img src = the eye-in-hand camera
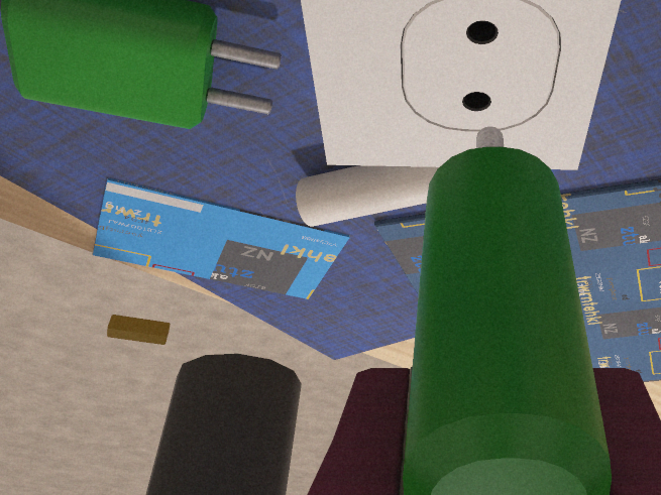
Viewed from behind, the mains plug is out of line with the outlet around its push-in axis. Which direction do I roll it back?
Clockwise

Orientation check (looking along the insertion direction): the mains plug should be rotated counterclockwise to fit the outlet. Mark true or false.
False

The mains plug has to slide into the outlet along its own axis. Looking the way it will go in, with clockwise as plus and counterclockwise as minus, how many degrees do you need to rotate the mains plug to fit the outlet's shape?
+3°

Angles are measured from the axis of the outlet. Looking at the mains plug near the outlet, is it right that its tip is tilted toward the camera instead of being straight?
No

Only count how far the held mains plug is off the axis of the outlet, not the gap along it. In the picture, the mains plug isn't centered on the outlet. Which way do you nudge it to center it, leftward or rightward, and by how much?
Leftward, 1.1 mm
